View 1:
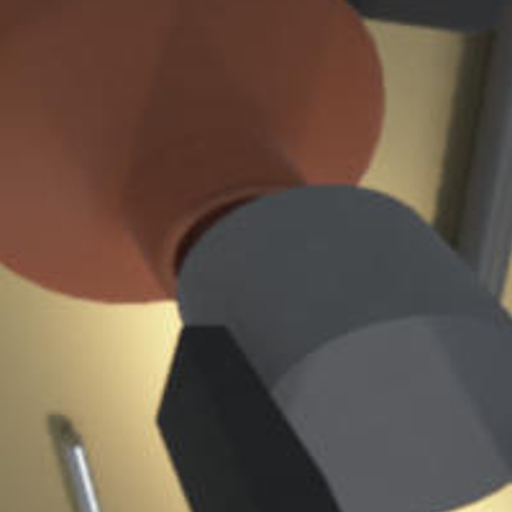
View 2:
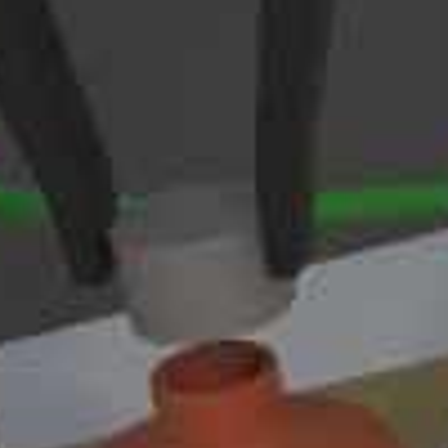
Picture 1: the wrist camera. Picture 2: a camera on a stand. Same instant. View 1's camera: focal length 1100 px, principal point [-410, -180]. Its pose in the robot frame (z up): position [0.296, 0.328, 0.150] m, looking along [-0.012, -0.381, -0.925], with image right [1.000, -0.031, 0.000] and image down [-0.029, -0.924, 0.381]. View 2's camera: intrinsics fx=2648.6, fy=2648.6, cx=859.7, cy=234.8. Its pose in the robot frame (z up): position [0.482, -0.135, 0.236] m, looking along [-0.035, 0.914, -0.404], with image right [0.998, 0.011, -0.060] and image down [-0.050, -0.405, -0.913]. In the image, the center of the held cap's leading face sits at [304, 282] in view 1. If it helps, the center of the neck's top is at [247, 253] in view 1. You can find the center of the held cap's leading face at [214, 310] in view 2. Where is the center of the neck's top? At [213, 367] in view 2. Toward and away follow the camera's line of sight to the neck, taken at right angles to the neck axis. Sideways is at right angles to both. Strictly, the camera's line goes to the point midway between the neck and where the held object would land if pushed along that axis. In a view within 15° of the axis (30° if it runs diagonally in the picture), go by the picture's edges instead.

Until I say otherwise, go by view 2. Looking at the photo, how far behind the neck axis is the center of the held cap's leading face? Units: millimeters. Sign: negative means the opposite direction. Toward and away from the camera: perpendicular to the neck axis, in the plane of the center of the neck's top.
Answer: 3.6
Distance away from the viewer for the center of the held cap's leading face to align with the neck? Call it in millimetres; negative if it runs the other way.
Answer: -3.6
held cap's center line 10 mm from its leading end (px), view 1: [362, 363]
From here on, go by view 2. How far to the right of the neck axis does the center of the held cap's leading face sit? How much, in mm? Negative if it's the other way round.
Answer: 1.7
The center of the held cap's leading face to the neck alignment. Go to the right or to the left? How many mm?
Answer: 1.7 mm left
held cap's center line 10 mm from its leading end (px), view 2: [201, 252]
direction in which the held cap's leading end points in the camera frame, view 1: [0.06, -0.38, 0.93]
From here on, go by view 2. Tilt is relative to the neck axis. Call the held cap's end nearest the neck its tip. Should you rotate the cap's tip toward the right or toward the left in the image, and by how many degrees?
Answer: Toward the left, 3°
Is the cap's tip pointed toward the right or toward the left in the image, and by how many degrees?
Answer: Toward the right, 3°
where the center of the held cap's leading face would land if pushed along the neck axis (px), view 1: [260, 225]
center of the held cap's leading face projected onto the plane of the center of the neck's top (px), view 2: [223, 356]
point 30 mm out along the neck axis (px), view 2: [182, 191]
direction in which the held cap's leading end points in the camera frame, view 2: [0.12, 0.91, 0.39]
